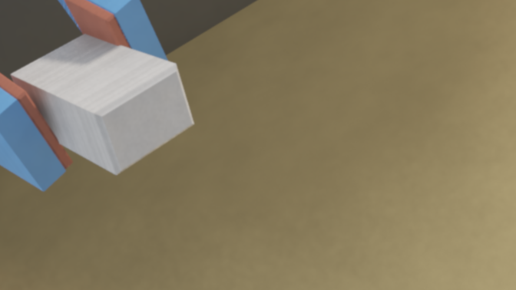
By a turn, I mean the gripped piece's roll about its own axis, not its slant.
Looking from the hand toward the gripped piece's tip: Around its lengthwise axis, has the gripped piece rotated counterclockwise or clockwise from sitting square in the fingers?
counterclockwise
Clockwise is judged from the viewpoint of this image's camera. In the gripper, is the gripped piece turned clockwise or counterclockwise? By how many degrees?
clockwise, 14°
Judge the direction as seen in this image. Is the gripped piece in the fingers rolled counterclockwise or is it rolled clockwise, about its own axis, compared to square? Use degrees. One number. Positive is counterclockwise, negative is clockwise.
-14
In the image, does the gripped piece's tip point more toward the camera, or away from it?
toward
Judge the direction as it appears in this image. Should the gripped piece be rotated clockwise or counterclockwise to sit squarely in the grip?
counterclockwise
